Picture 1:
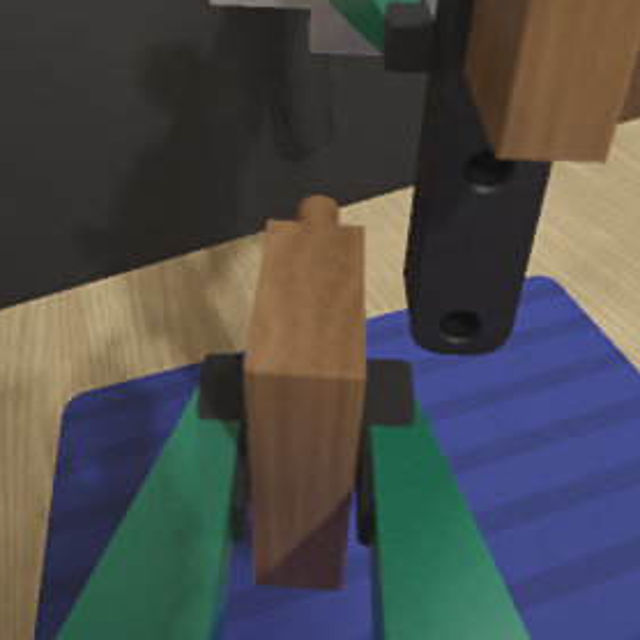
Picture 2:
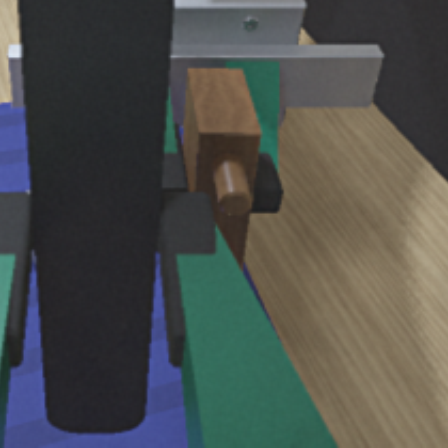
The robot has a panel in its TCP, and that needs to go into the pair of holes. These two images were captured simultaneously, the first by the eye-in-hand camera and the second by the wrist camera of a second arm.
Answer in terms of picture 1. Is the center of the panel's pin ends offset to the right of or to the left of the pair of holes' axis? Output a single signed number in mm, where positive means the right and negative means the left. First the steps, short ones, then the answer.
Leading end at x=315, y=286, pair of holes at x=473, y=254
Gap along the axis ≈ 5.4 mm
Pushed straight in, it lands at x=316, y=265
Its miss has a component of 157.5 px to the left
Scale that way ≈ 5.24 px/mm
Offset = 157.5 / 5.24 = 30.1 mm
=> -30.1
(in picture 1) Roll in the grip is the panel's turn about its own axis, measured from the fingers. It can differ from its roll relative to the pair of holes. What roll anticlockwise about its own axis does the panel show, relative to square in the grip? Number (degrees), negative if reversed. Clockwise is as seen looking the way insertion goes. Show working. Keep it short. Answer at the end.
Across its leading end, its midline runs from x=297, y=285 to x=333, y=287
Square in the fingers, that would run from x=297, y=285 to x=333, y=287
So it's rolled about 0°
=> 0
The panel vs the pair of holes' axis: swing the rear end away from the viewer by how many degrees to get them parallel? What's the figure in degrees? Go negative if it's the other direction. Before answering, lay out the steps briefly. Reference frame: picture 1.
If it were straight, the panel would be seen about 46° from end-on
It's seen about 50° from end-on
Its rear end leans 50 - 46 = 4° away from the viewer, so its leading end points toward the viewer
=> -4
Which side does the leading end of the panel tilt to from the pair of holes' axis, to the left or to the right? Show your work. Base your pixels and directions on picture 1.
Leading end at x=315, y=286
30 mm back along its center line: x=303, y=449
If it were straight, that would be at x=310, y=441
The difference has a component of 9.0 px to the left
At about 6.77 px/mm, that's 9.0 / 6.77 = 1.3 mm
Its rear end leans asin(1.3 / 30) = 2° that way, so its leading end points to the right
=> right
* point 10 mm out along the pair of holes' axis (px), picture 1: x=484, y=294
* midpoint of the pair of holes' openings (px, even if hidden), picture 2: x=98, y=279
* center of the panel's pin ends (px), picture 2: x=228, y=268
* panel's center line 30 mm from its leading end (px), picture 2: x=210, y=168
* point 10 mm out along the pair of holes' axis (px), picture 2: x=98, y=238
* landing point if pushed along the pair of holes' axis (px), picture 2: x=233, y=291
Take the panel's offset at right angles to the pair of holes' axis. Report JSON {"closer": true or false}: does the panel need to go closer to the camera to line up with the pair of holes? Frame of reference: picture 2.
{"closer": true}
